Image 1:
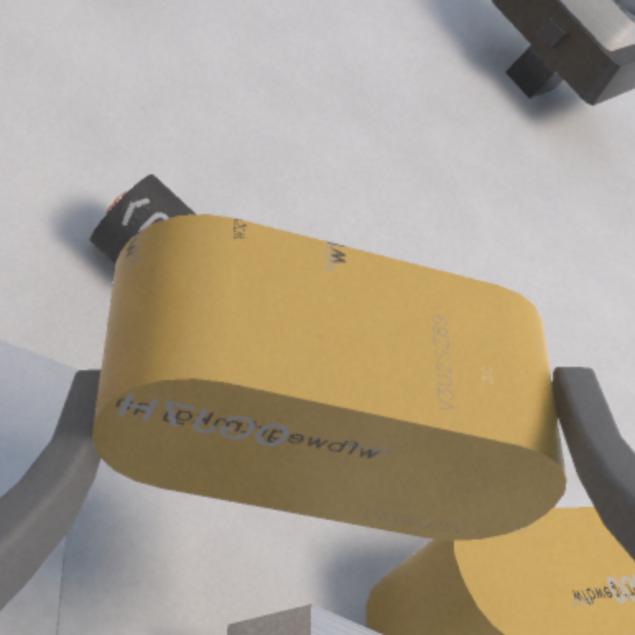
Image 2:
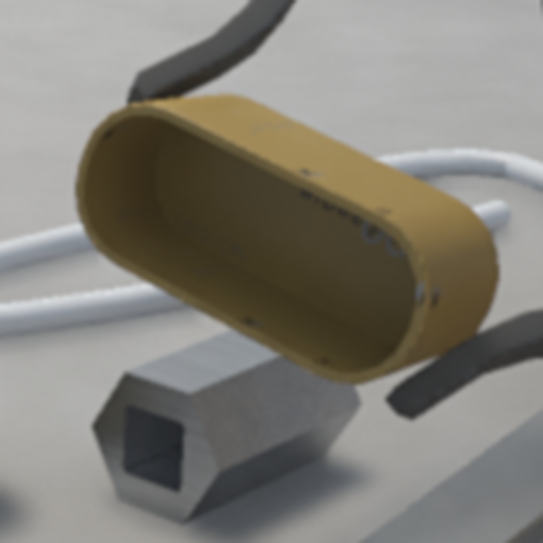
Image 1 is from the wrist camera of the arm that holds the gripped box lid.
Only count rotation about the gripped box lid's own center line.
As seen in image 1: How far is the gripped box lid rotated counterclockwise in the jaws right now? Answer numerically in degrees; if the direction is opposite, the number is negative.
-22

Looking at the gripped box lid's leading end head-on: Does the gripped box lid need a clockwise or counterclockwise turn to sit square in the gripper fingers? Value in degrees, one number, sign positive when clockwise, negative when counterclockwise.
+22
